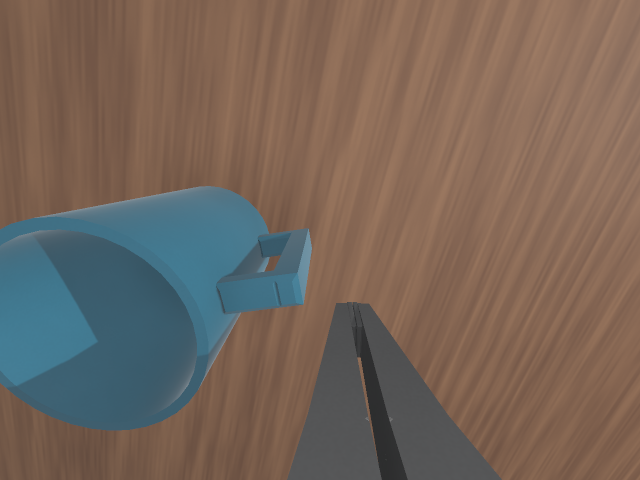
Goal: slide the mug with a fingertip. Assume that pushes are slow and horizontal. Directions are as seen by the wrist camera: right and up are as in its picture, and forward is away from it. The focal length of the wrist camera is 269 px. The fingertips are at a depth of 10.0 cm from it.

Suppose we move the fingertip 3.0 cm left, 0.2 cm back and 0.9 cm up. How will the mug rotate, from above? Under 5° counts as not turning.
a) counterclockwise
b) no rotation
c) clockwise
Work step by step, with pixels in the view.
The push goes from (351, 315) to (270, 292).
In the view, it goes mostly left.
The center of mass is at (192, 266). Projected to the push's height, it's at (148, 301).
The push's line passes above the center of mass.
Pushing left, above the center of mass, turns it counterclockwise.
Answer: a
